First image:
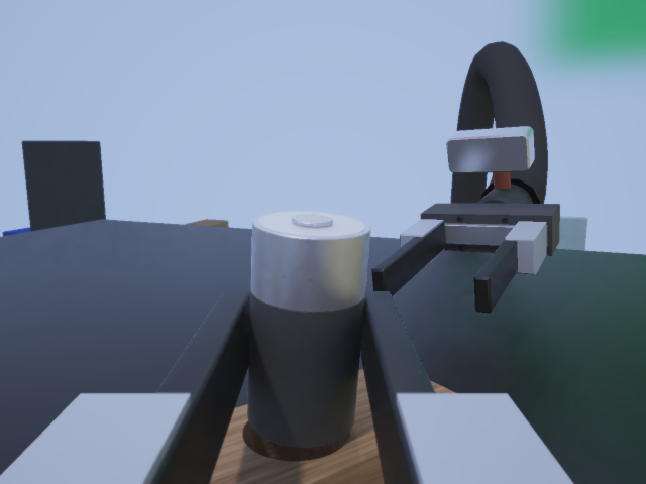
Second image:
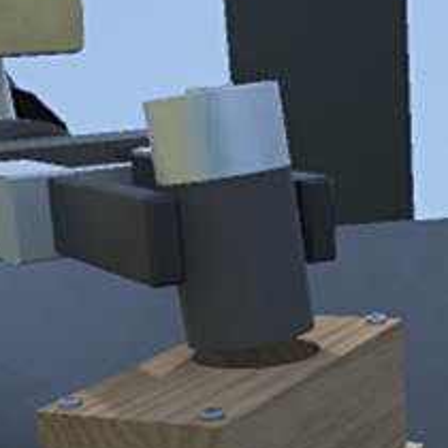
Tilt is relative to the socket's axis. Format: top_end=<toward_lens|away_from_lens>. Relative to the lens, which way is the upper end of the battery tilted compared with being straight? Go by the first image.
top_end=toward_lens
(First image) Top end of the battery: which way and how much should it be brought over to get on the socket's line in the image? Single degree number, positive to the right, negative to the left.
-3°
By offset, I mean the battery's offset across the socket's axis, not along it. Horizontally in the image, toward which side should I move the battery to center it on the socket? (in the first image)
The left.
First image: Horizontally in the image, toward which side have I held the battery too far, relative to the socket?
The right.
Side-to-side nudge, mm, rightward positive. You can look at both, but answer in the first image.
-1 mm
